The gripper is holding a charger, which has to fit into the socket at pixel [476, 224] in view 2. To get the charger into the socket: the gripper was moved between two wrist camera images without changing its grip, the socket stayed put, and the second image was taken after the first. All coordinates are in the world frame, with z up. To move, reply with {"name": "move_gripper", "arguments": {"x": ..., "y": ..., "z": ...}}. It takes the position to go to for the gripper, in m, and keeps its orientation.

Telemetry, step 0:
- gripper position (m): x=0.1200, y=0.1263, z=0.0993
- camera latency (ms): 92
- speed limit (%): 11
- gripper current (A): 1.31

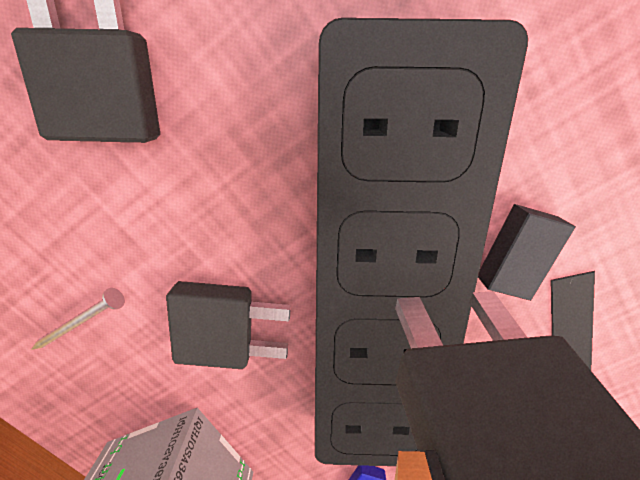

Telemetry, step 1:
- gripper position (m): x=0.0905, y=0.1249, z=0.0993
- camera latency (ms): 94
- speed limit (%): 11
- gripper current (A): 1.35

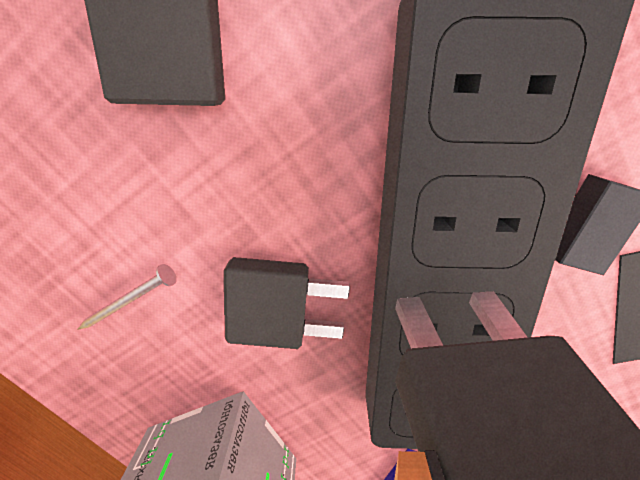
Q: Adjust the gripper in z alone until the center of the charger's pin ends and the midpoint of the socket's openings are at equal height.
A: {"name": "move_gripper", "arguments": {"x": 0.0905, "y": 0.1249, "z": 0.0690}}
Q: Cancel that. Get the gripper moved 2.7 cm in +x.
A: {"name": "move_gripper", "arguments": {"x": 0.1175, "y": 0.1249, "z": 0.0993}}
